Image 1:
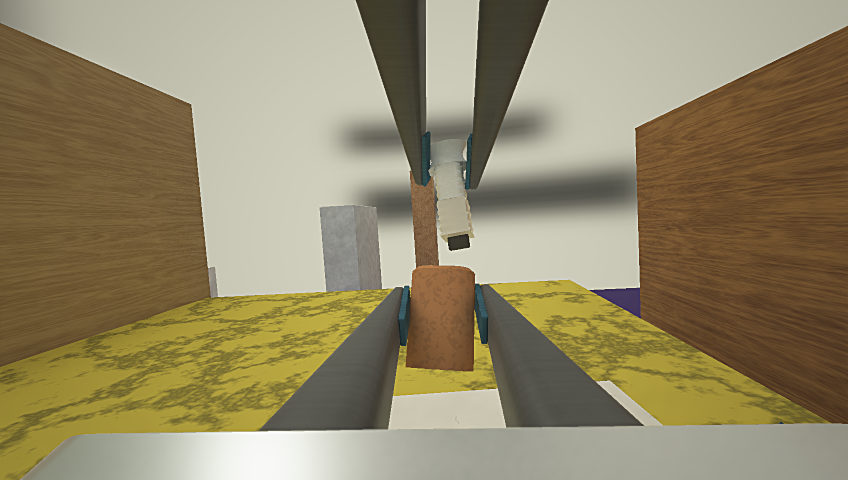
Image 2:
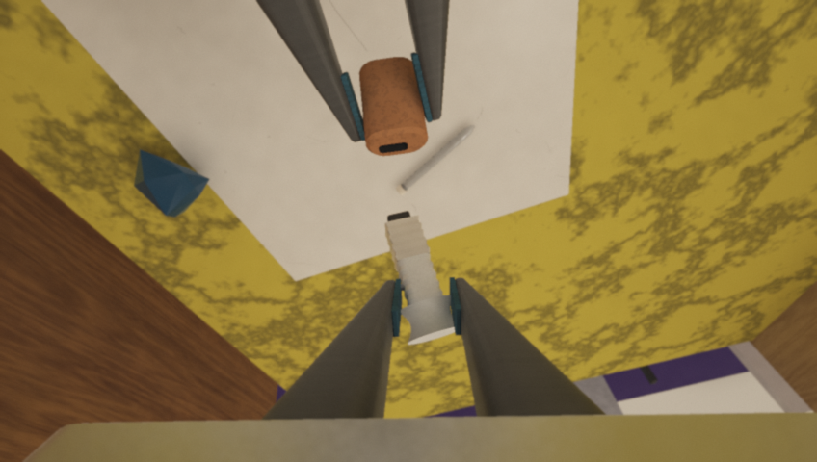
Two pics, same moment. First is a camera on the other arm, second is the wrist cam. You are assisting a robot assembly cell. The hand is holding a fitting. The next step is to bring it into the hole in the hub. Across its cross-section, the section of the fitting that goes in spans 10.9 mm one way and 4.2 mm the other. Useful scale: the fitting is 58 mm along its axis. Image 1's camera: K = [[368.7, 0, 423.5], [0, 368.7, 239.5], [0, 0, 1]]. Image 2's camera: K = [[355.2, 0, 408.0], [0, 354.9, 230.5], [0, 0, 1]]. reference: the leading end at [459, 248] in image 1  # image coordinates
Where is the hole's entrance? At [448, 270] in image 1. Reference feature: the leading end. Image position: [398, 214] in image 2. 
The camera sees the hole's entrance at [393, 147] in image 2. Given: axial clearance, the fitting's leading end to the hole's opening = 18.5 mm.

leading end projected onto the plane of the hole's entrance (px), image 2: [393, 181]
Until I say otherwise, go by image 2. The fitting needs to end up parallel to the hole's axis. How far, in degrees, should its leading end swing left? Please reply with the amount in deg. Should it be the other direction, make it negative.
-9
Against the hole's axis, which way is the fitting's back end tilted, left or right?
right
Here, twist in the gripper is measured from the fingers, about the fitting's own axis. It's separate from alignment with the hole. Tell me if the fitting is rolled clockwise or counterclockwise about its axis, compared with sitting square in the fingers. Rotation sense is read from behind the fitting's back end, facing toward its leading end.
clockwise
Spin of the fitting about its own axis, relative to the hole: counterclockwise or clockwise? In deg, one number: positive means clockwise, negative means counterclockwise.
7
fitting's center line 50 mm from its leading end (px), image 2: [430, 317]
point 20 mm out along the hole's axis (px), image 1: [450, 226]
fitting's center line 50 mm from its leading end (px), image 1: [447, 160]
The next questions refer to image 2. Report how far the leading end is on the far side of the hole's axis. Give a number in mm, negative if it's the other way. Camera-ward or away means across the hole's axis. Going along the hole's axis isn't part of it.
27.0
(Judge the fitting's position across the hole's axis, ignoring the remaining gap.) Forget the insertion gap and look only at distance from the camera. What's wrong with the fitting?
Too far from the camera.
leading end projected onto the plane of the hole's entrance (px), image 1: [458, 284]
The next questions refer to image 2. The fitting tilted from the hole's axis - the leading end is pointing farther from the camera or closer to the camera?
farther
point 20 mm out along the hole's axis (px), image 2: [398, 189]
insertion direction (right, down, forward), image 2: [-0.12, -0.92, 0.38]
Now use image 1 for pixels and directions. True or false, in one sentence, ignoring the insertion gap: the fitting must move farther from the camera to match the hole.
False, it must not move farther from the camera.
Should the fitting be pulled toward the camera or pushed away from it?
pulled
